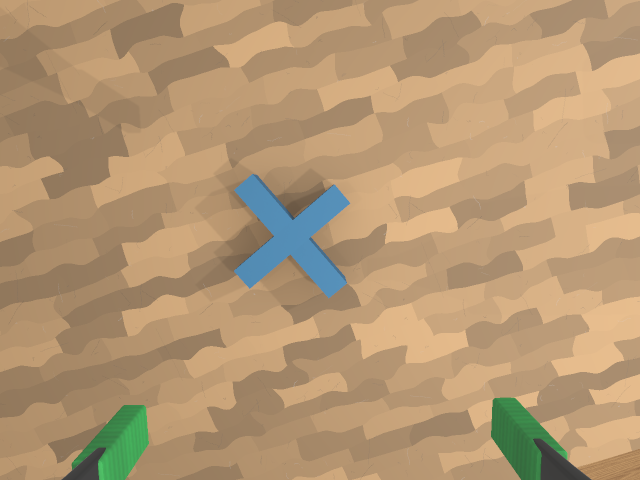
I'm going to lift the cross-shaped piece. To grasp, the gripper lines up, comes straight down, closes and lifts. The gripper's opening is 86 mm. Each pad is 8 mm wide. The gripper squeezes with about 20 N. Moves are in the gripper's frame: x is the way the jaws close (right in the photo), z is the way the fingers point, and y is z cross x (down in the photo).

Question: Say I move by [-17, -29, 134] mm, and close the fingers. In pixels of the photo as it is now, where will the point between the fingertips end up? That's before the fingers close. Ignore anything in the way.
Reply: [288, 239]

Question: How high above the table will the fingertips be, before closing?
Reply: 25 mm

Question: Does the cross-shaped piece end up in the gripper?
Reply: No.
